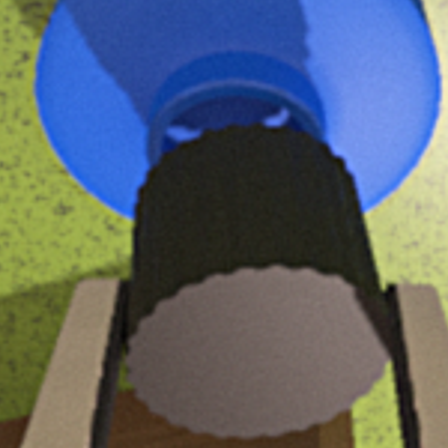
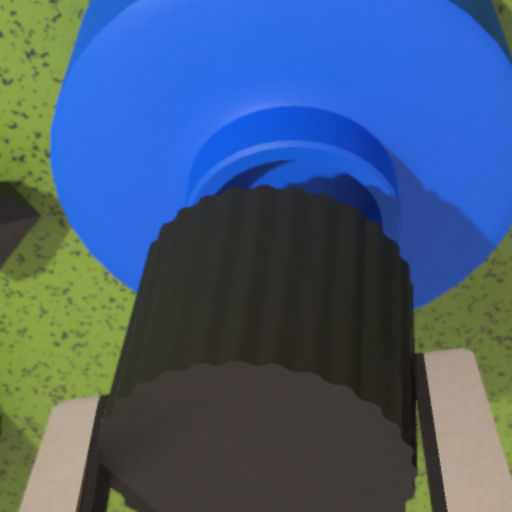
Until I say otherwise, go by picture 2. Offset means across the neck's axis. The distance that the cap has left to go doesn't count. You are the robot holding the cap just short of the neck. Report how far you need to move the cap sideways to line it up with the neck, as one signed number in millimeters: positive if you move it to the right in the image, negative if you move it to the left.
+2.4 mm
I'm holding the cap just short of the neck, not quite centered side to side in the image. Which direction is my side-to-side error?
Leftward.
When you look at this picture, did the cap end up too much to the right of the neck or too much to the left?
left
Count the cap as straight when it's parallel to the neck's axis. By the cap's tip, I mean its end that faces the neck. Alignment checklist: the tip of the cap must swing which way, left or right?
left
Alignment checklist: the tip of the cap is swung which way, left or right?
right
